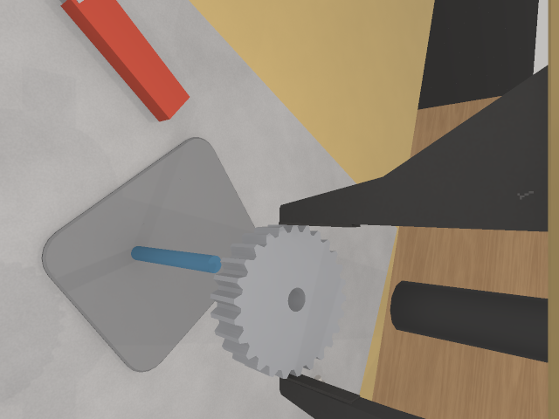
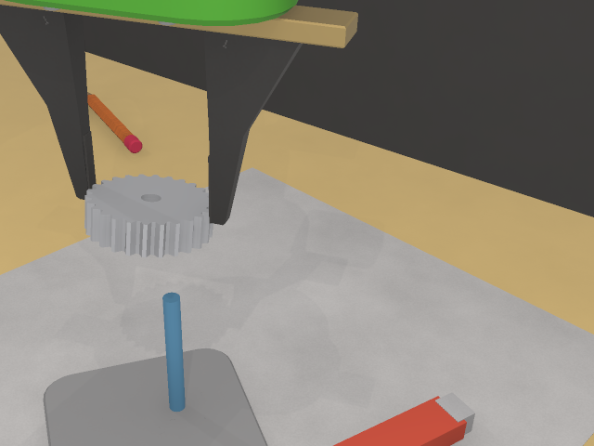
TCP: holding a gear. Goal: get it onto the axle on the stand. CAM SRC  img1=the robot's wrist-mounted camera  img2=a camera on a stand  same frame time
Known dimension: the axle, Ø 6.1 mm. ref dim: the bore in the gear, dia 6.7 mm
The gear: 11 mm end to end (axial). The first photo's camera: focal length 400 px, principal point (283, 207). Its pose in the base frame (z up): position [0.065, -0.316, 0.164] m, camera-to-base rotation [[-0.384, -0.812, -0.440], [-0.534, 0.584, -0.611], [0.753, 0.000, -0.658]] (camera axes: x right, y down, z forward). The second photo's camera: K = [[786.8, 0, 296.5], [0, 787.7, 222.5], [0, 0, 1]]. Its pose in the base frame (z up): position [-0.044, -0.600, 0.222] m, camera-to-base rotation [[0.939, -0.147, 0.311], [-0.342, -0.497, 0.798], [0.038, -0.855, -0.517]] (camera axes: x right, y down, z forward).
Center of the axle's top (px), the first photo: (214, 264)
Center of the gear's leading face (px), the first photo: (271, 294)
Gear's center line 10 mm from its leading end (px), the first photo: (293, 299)
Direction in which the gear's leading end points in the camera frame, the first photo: [-0.65, 0.05, 0.76]
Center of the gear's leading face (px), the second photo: (149, 228)
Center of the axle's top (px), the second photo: (171, 297)
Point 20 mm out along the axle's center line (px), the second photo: (168, 249)
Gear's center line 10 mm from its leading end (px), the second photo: (150, 201)
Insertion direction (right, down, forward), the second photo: [-0.04, 0.86, 0.52]
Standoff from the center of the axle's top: 0.027 m
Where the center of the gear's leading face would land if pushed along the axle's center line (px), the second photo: (154, 293)
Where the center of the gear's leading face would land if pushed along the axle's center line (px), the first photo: (214, 283)

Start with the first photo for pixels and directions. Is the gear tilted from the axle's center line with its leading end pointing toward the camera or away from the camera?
Away

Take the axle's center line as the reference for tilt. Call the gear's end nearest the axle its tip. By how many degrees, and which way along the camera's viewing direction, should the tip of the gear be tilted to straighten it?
8° toward the camera

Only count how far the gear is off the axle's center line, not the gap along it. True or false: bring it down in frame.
False

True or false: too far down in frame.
True
